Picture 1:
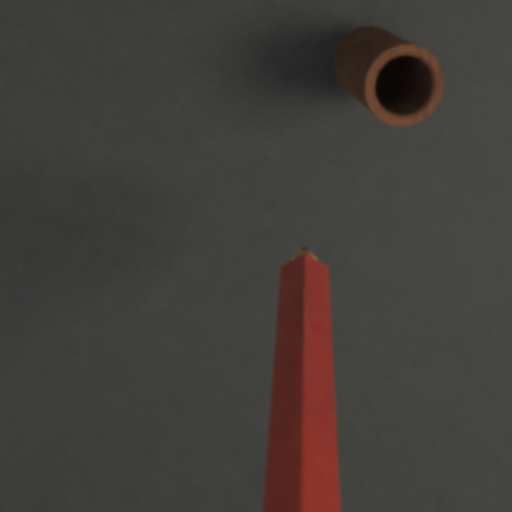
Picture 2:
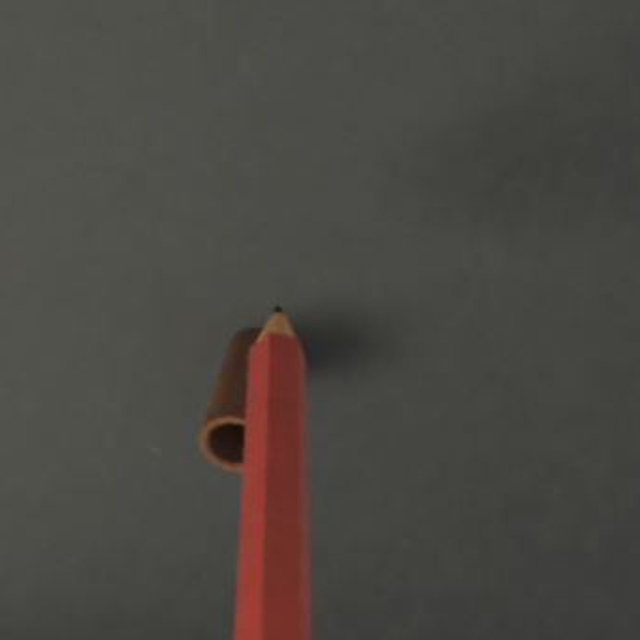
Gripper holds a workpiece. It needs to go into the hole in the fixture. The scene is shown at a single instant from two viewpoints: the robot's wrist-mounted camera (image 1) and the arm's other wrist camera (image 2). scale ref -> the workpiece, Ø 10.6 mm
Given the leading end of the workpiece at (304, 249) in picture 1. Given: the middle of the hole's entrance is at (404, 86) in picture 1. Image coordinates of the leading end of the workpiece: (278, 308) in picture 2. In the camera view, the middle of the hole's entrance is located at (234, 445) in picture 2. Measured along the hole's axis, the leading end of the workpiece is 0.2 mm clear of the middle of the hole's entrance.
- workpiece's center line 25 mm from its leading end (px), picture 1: (304, 297)
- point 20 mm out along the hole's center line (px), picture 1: (433, 105)
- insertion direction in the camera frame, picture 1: [-0.14, -0.41, 0.90]
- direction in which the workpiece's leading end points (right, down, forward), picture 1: [0.02, -0.43, 0.90]
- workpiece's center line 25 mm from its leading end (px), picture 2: (277, 382)
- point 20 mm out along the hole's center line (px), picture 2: (216, 510)
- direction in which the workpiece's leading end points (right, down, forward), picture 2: [-0.05, -0.61, 0.79]
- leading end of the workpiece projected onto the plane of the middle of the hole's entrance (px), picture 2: (278, 307)
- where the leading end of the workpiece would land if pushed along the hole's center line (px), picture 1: (304, 249)
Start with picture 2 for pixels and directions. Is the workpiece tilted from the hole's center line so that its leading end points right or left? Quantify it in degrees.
7.6° left
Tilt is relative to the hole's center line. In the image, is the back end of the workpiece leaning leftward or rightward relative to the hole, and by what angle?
Rightward, 7.6°
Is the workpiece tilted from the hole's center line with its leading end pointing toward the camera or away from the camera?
away
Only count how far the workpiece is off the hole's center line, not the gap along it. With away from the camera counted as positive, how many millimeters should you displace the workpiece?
38.5 mm
